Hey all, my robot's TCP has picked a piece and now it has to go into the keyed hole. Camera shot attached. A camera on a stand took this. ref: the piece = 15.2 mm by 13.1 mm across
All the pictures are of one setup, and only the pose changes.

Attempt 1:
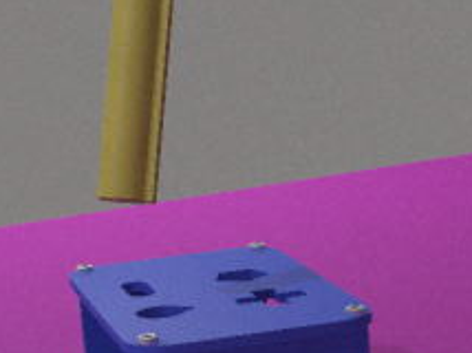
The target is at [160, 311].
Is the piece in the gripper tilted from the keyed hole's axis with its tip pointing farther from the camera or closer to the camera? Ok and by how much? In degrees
closer, 13 deg
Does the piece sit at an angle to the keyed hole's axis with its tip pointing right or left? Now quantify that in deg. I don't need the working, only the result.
left, 10 deg
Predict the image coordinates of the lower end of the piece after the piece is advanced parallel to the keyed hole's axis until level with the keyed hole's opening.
[132, 314]

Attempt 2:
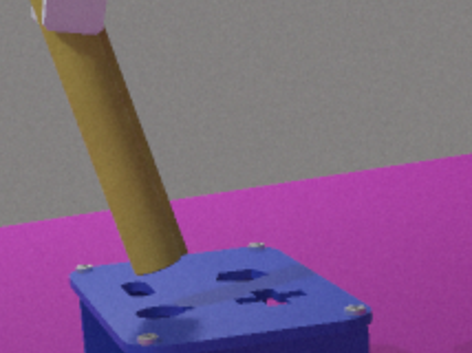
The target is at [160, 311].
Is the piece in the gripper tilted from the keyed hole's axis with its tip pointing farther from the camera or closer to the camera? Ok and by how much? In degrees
closer, 1 deg
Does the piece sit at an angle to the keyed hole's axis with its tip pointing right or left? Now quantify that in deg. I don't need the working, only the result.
right, 15 deg
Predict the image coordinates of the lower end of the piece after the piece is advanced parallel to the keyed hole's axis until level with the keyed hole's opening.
[162, 309]

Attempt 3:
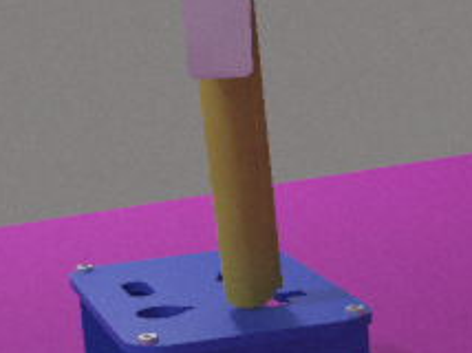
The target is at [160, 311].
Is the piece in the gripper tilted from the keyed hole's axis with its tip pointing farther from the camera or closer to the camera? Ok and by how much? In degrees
farther, 20 deg
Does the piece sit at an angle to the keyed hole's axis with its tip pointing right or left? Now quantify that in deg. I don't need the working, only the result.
right, 3 deg
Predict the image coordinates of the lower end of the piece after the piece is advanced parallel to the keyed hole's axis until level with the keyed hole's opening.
[250, 305]

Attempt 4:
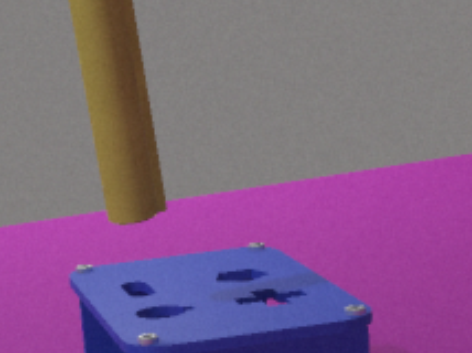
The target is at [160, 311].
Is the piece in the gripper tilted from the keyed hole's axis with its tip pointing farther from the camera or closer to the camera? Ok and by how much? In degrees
farther, 7 deg
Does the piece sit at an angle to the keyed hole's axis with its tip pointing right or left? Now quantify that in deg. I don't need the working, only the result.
right, 4 deg
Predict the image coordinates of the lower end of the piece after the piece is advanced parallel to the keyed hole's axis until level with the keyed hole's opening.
[142, 315]
